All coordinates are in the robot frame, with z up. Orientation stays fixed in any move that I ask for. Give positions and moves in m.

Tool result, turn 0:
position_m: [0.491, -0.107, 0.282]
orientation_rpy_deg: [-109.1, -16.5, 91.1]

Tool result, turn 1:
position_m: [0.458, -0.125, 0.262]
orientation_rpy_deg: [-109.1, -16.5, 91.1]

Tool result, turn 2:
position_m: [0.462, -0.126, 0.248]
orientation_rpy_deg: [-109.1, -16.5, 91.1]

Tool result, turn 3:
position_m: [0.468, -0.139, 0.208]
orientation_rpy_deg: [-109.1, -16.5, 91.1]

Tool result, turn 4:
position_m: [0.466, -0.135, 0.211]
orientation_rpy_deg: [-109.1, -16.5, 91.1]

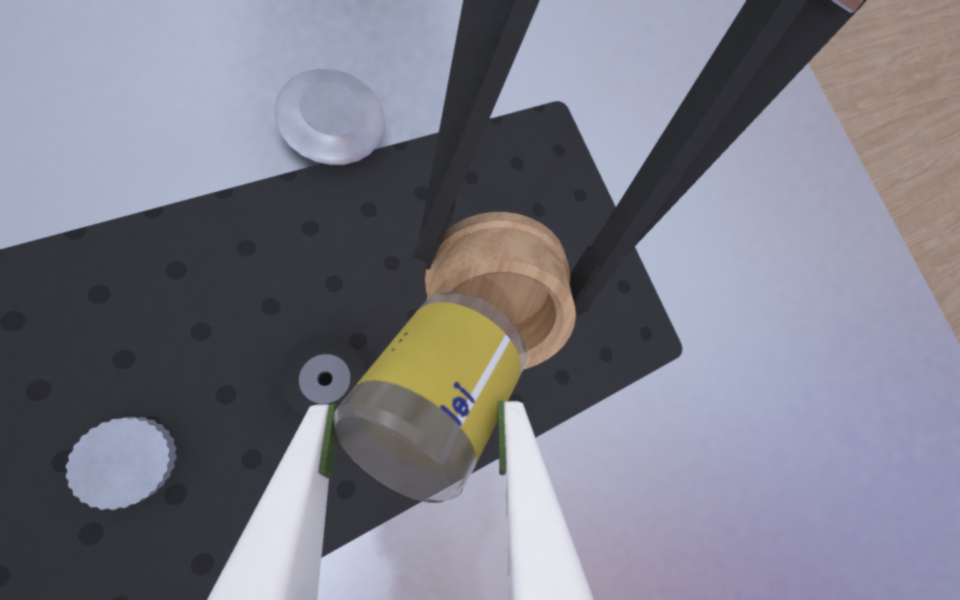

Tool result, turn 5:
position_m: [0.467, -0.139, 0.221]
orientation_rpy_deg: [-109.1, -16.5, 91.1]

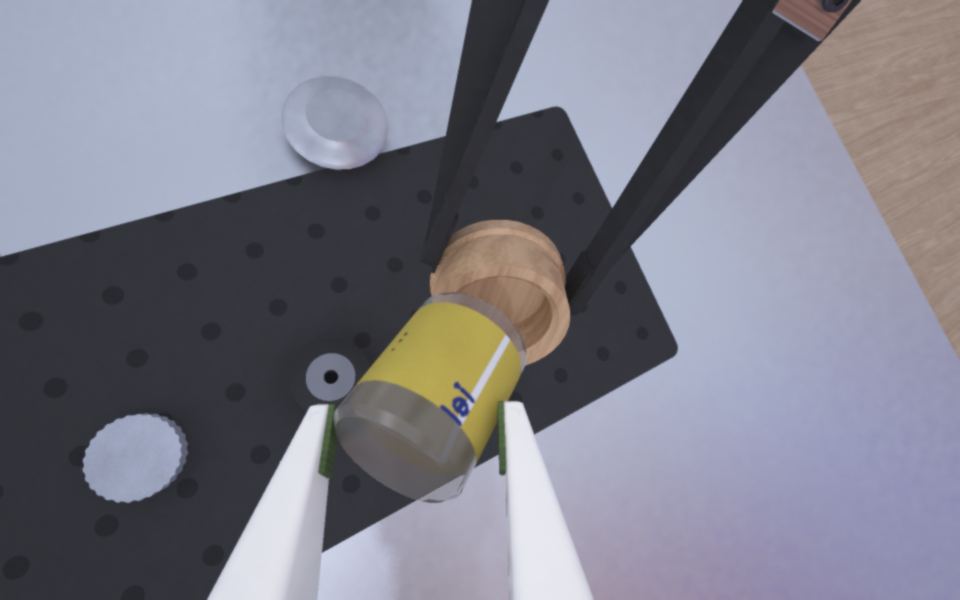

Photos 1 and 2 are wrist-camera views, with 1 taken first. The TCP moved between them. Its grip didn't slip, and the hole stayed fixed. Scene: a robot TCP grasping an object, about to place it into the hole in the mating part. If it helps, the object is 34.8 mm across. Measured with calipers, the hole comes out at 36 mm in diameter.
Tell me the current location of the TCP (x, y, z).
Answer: [0.467, -0.139, 0.221]

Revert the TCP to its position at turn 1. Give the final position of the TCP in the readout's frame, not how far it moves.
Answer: [0.458, -0.125, 0.262]
